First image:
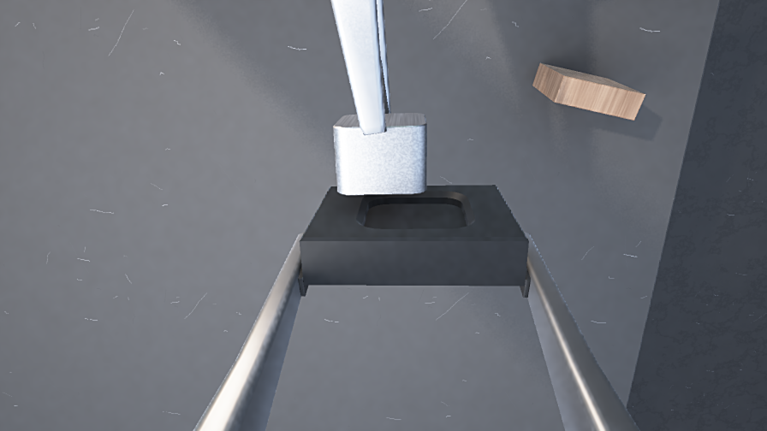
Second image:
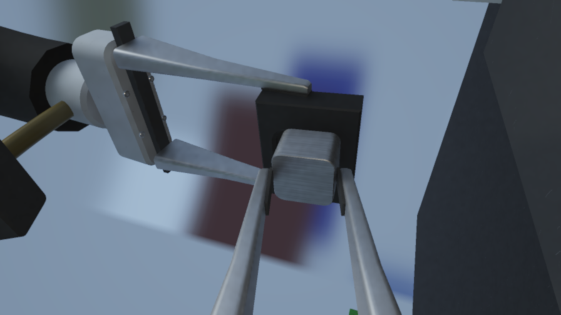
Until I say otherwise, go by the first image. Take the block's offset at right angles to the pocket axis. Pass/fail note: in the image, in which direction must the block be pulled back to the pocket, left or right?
Right

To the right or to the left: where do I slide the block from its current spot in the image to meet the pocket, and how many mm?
To the right, 11.1 mm

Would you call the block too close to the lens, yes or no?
No

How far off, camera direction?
5.1 mm too far from the camera.
